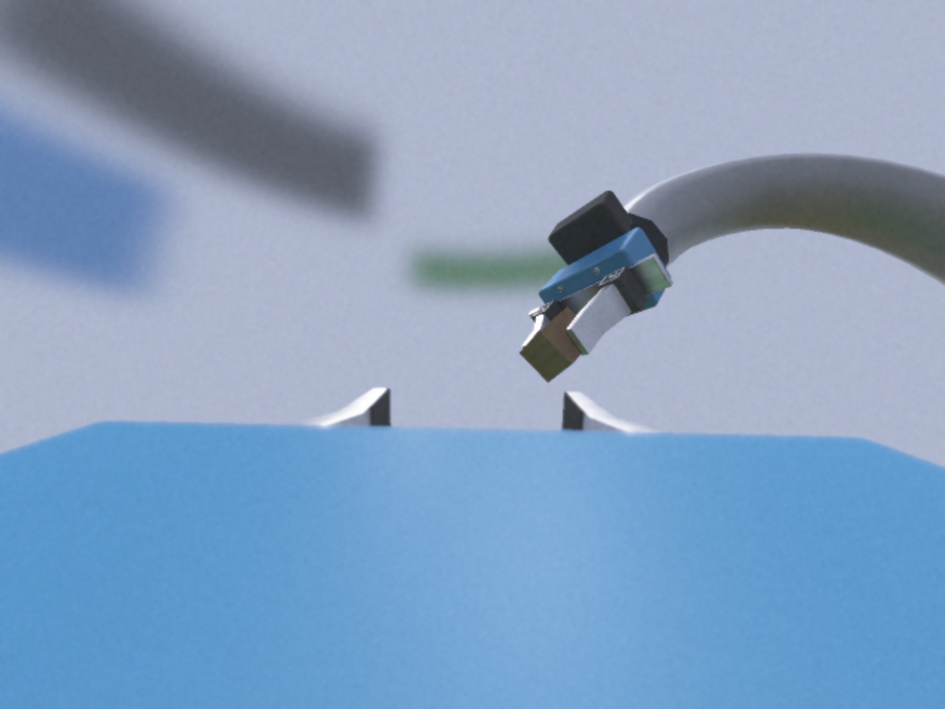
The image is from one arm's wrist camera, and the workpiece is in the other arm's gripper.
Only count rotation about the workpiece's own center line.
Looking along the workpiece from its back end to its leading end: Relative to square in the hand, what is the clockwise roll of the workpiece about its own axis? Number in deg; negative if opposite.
18
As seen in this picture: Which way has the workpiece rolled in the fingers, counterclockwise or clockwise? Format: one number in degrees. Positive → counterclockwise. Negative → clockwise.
18
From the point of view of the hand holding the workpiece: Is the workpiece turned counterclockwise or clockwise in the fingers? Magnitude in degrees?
clockwise, 18 degrees
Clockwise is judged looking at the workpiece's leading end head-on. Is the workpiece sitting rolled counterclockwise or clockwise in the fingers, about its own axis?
counterclockwise
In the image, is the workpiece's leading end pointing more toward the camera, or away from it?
toward
